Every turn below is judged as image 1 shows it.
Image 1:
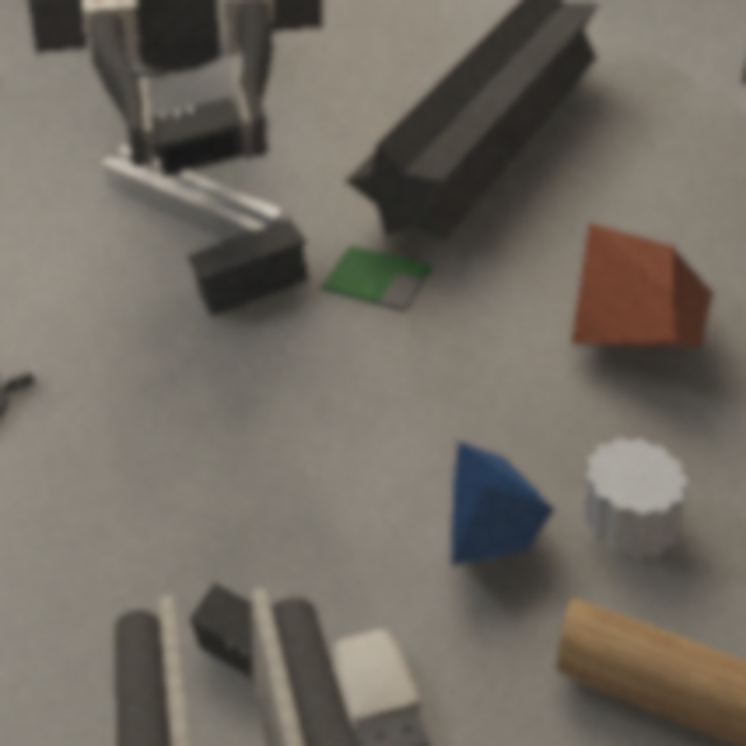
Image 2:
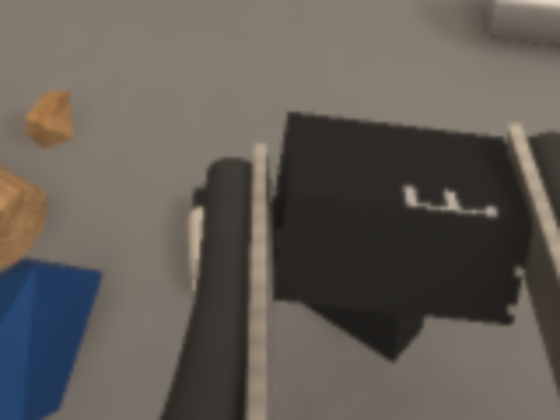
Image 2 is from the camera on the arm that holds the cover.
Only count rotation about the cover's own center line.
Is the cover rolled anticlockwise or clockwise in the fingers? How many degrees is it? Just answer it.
12° anticlockwise
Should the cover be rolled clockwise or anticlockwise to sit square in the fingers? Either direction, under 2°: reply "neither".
Clockwise
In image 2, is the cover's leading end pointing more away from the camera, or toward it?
Away
